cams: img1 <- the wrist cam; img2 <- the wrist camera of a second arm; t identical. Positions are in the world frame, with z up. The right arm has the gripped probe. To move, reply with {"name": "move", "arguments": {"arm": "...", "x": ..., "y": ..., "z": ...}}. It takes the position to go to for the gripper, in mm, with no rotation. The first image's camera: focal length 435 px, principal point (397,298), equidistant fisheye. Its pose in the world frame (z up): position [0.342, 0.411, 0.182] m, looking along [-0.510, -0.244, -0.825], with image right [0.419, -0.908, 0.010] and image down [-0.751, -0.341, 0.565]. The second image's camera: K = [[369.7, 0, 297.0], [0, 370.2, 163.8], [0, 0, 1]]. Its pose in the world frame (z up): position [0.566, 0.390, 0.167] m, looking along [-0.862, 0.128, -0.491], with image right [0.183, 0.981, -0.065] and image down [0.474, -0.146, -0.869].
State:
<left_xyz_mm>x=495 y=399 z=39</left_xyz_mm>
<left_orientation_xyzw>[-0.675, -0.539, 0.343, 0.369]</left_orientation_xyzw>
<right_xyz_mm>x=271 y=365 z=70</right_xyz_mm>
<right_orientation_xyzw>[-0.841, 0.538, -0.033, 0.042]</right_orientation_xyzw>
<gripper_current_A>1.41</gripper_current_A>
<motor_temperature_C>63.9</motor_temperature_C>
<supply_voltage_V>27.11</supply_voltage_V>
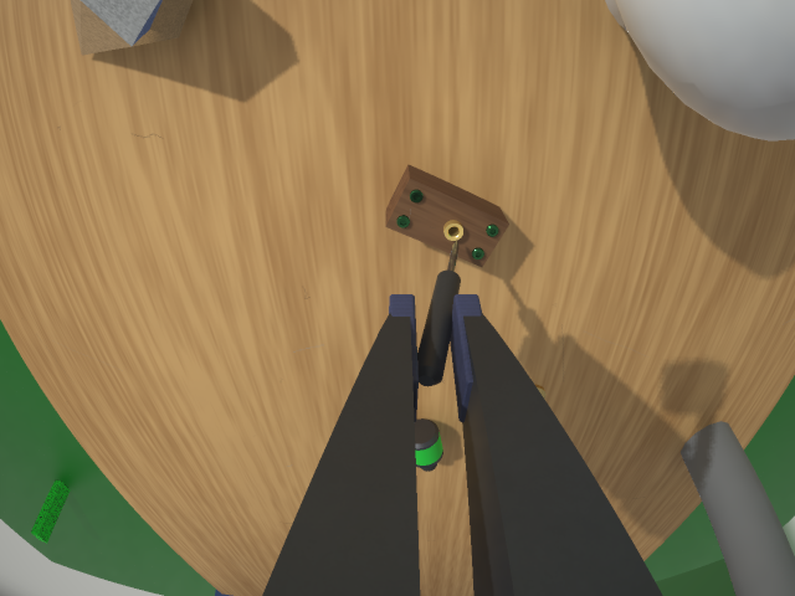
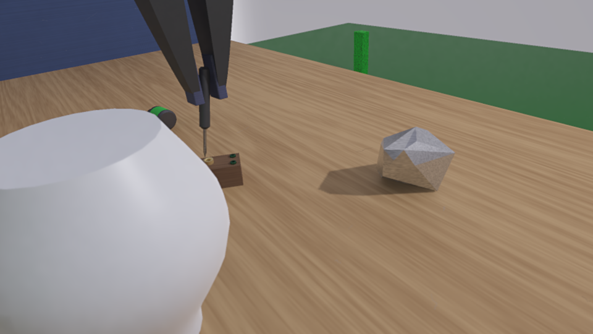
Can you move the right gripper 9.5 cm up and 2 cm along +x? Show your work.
Now at x=271 y=365 z=70
Move by x=20 y=0 z=95
x: 271 + 20 = 291
y: 365 + 0 = 365
z: 70 + 95 = 165
Final answer: {"name": "move", "arguments": {"arm": "right", "x": 291, "y": 365, "z": 165}}
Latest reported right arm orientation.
[-0.841, 0.538, -0.033, 0.042]
